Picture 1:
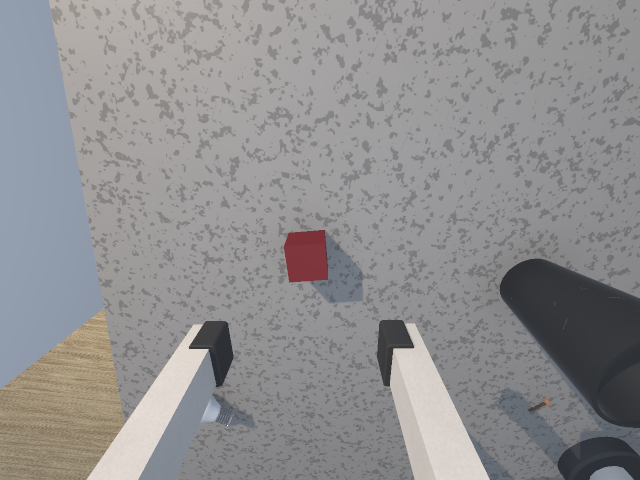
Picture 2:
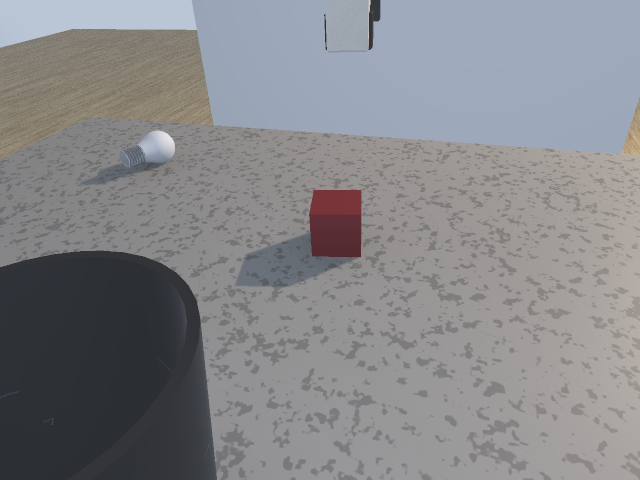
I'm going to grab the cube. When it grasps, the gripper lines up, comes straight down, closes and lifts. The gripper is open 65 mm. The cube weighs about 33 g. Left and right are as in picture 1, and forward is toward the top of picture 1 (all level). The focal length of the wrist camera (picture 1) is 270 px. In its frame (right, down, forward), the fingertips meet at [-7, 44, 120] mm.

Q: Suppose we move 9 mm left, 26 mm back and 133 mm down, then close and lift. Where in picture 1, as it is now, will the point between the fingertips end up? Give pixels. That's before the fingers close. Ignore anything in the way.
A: [304, 262]

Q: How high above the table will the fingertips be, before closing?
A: 7 mm

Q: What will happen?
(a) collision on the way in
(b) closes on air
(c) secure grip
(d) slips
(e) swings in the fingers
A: c
